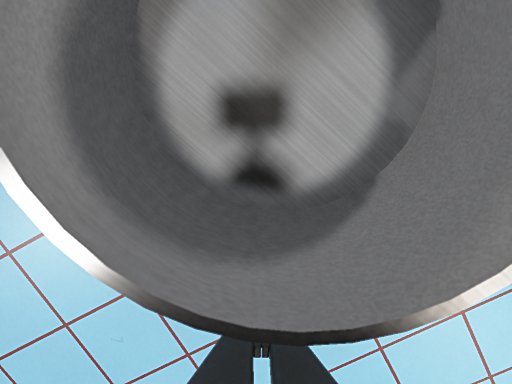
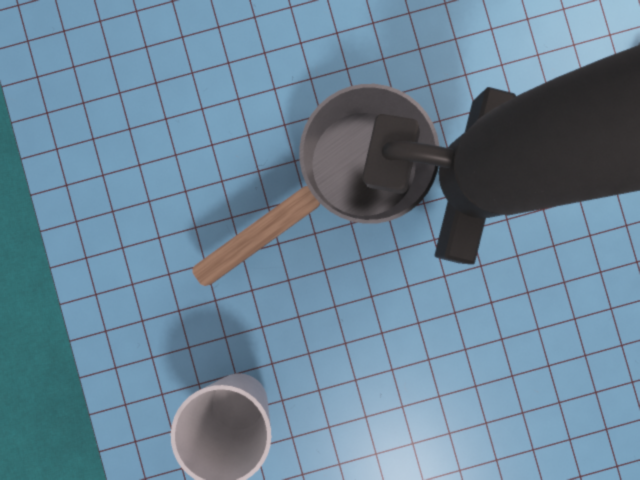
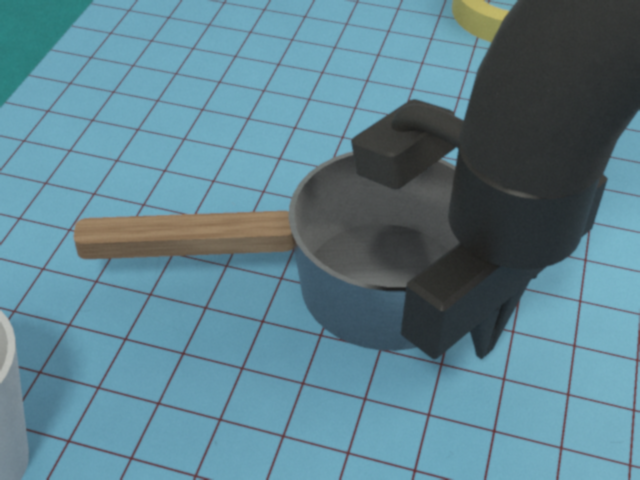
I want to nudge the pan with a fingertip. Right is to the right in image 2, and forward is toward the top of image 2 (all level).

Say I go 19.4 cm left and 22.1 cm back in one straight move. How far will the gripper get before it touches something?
About 21.6 cm
